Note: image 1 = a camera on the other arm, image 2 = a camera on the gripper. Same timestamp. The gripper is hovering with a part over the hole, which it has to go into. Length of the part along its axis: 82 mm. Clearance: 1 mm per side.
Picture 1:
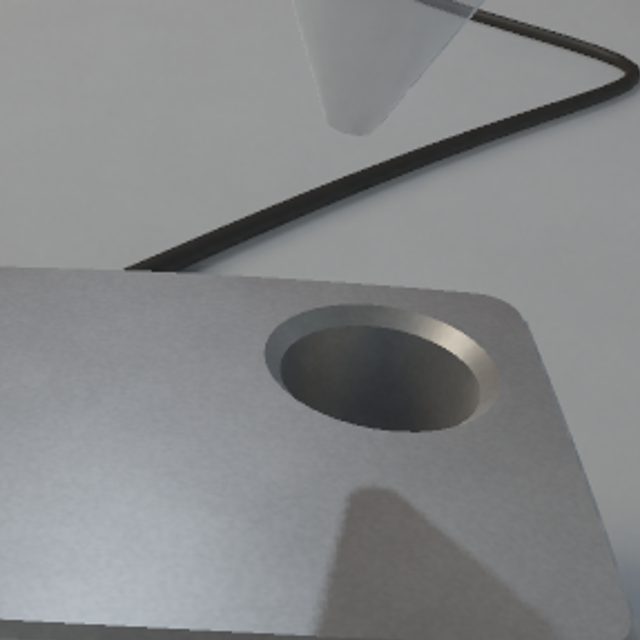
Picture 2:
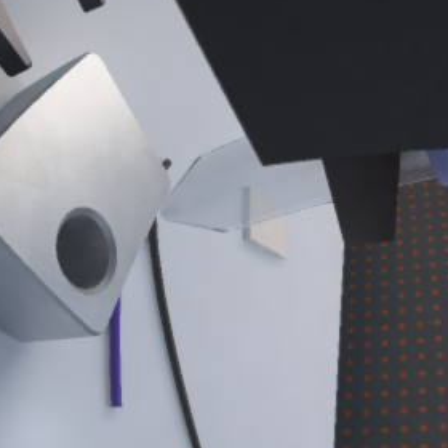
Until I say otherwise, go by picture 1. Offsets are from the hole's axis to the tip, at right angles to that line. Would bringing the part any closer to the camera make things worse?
Yes

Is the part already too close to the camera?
Yes

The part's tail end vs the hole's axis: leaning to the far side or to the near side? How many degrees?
Near side, 9.1 degrees

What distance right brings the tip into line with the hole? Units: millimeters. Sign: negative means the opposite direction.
+7

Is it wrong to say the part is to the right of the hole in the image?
Yes
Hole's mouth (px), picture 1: (383, 362)
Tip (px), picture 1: (351, 121)
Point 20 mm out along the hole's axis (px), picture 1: (406, 209)
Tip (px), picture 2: (166, 212)
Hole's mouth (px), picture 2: (88, 250)
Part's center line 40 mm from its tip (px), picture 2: (281, 170)
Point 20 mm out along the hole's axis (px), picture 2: (133, 239)
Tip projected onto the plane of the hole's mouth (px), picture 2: (94, 231)
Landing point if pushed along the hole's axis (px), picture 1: (323, 365)
